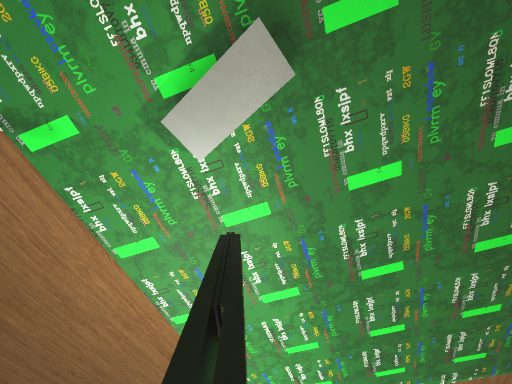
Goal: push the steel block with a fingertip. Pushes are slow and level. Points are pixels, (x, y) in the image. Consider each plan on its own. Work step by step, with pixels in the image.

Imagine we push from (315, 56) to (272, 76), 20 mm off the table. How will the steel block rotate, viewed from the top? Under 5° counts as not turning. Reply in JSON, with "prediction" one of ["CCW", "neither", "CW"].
Center of mass: (227, 99)
Looking along the push, its line passes 1 mm right of the center of mass.
That leaves almost no lever to turn it.
Answer: {"prediction": "neither"}

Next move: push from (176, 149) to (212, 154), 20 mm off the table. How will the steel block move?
Center of mass: (227, 99)
Looking along the push, its line passes 57 mm right of the center of mass.
Pushing on the right turns it counterclockwise.
Answer: It slides, and turns counterclockwise by about 20° (seen from above).

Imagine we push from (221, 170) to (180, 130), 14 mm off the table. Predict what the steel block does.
Center of mass: (227, 99)
Looking along the push, its line passes 59 mm left of the center of mass.
Pushing on the left turns it clockwise.
Answer: It slides, and turns clockwise by about 30° (seen from above).

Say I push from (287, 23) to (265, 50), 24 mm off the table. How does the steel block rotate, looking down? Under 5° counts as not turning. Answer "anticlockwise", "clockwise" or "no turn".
Center of mass: (227, 99)
The line of the push goes through the center of mass.
That leaves almost no lever to turn it.
Answer: no turn

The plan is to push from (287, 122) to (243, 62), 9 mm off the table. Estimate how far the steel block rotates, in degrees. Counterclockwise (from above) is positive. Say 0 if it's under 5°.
Center of mass: (227, 99)
Looking along the push, its line passes 33 mm right of the center of mass.
Pushing on the right turns it counterclockwise.
Answer: 37
